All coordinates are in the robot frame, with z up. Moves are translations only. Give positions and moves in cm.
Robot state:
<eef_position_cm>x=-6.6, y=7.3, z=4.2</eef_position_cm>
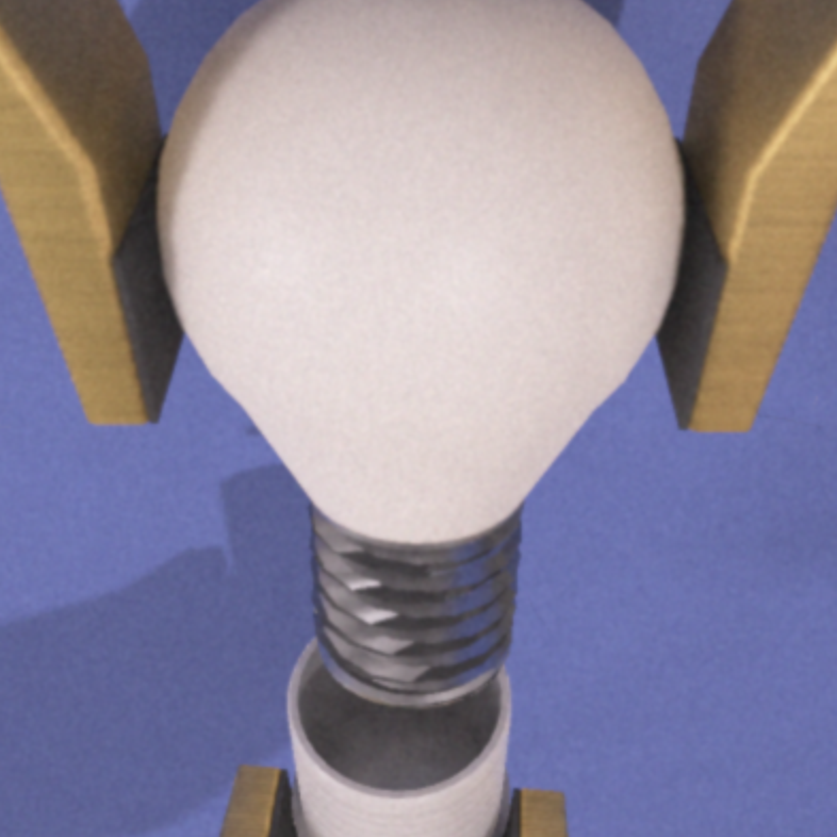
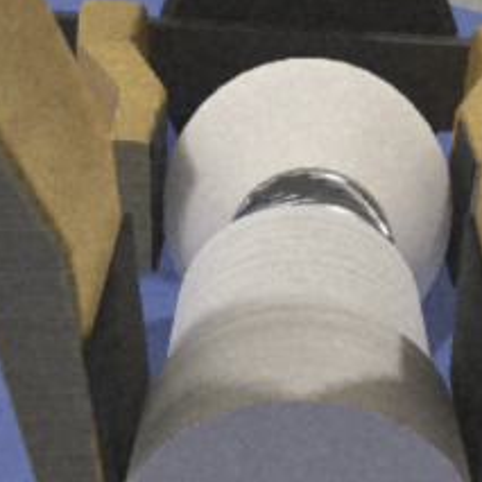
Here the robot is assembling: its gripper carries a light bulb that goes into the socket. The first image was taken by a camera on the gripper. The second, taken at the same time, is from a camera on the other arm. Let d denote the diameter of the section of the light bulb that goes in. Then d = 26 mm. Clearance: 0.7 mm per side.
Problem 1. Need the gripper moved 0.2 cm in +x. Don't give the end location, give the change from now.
x=0.2, y=0.0, z=0.0
